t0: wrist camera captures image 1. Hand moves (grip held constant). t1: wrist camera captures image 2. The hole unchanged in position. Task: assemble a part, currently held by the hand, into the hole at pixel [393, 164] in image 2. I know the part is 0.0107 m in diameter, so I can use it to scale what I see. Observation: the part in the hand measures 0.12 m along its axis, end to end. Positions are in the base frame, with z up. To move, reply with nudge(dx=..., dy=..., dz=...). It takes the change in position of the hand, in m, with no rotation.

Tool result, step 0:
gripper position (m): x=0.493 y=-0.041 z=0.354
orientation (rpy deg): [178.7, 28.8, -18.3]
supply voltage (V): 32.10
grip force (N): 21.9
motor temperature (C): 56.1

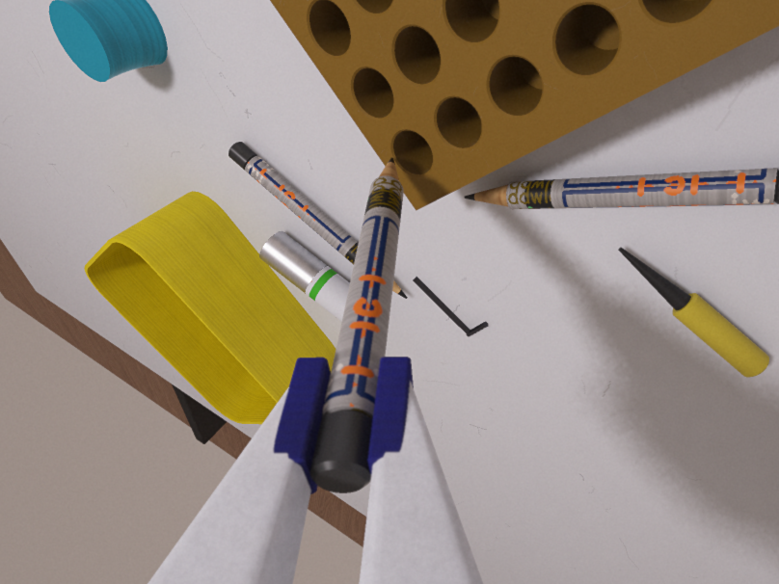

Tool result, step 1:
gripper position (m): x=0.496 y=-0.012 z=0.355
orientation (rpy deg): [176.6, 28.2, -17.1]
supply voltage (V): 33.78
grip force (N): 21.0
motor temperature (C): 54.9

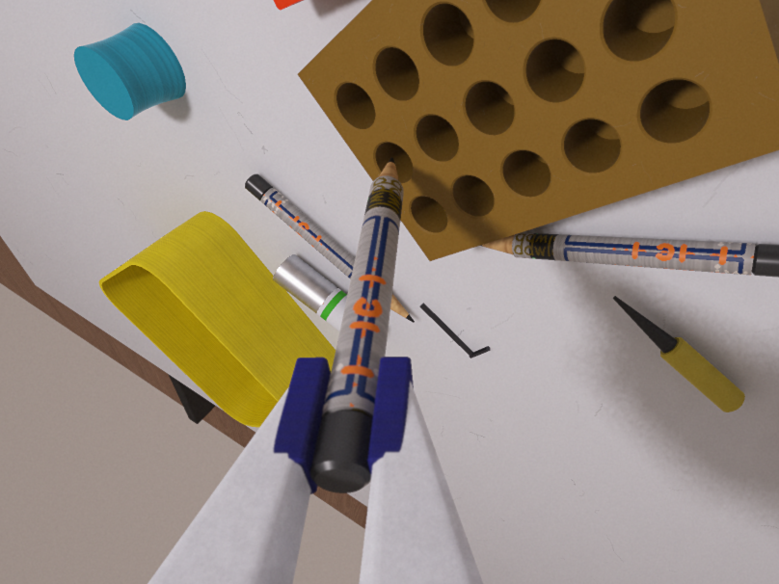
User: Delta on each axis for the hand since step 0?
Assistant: x=0.003 y=0.029 z=0.001
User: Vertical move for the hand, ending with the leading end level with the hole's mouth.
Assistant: nudge(dx=0.000, dy=0.000, dz=-0.002)
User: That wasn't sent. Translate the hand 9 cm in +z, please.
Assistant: nudge(dx=0.000, dy=0.000, dz=0.090)
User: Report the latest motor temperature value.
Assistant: 54.9 C
